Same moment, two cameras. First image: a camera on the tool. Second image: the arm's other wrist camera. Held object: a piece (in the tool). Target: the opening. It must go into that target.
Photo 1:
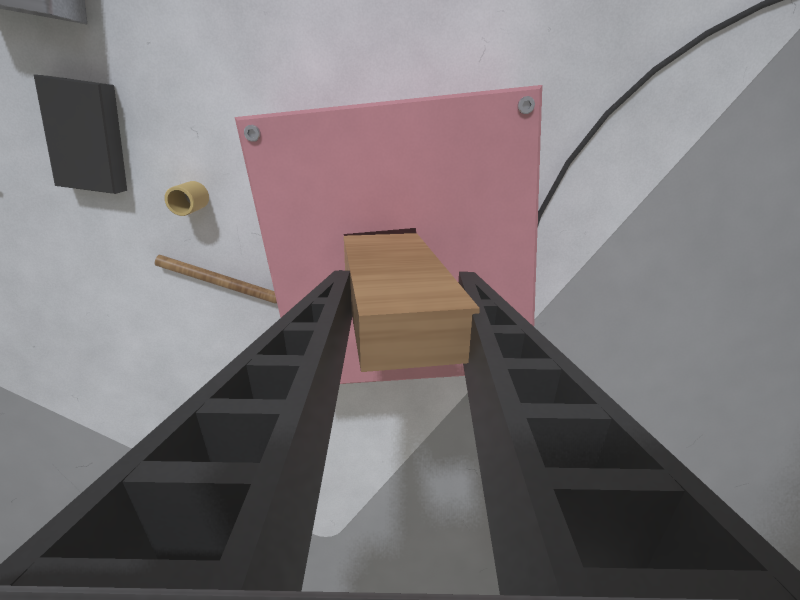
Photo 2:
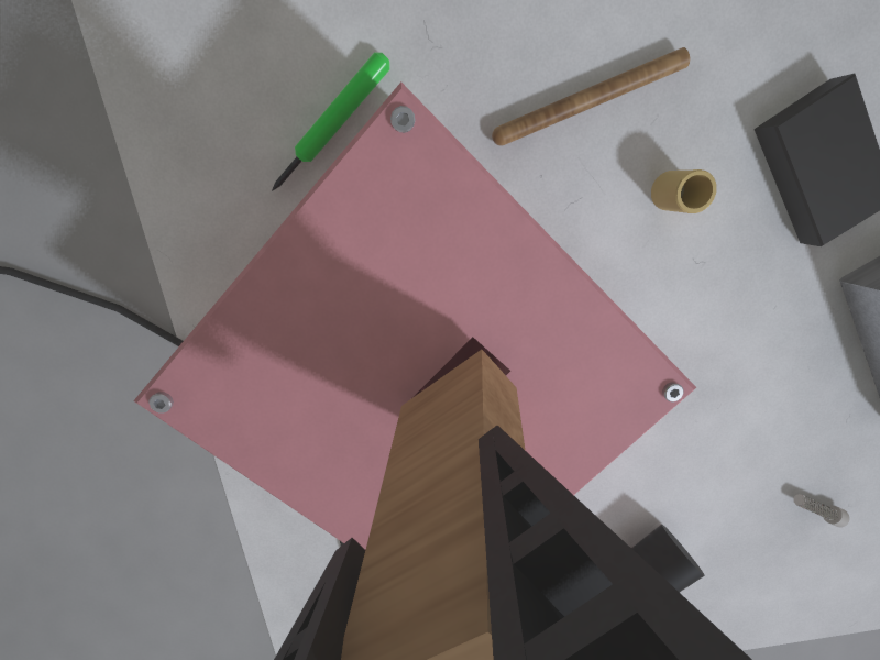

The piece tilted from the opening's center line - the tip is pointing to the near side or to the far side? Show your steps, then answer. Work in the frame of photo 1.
Tip at (380, 253)
50 mm back along its center line: (405, 308)
If it were straight, that would be at (368, 312)
The difference has a component of 9.6 px to the near side
At about 3.52 px/mm, that's 9.6 / 3.52 = 2.7 mm
Its rear end leans asin(2.7 / 50) = 3° that way, so its tip points to the far side
=> Far side
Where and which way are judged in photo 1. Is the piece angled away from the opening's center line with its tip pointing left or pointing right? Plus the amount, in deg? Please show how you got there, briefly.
Tip at (380, 253)
50 mm back along its center line: (405, 308)
If it were straight, that would be at (368, 312)
The difference has a component of 35.5 px right
At about 3.88 px/mm, that's 35.5 / 3.88 = 9.1 mm
Its rear end leans asin(9.1 / 50) = 10° that way, so its tip points left
=> 10° left
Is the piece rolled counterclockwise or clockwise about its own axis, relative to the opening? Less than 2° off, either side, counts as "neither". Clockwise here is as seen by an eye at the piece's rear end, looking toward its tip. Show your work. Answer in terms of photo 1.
Across its tip, its midline runs from (344, 254) to (416, 251)
Matched to the opening, that would run from (344, 258) to (416, 248)
So it's rolled about 6° clockwise
=> Clockwise
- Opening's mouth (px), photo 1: (381, 249)
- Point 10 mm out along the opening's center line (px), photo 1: (379, 257)
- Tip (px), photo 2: (457, 396)
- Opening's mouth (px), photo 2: (456, 389)
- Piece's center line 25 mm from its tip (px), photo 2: (453, 464)
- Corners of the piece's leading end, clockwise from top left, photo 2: (401, 405), (481, 349), (516, 387), (436, 439)
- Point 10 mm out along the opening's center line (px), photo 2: (460, 406)
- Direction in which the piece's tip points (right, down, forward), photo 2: [0.07, -0.43, 0.90]
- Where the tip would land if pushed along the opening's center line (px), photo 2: (456, 389)
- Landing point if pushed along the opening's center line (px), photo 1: (381, 249)
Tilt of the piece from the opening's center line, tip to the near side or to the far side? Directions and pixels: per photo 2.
Near side
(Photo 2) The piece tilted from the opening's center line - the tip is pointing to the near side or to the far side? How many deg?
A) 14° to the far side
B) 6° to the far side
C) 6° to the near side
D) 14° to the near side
C
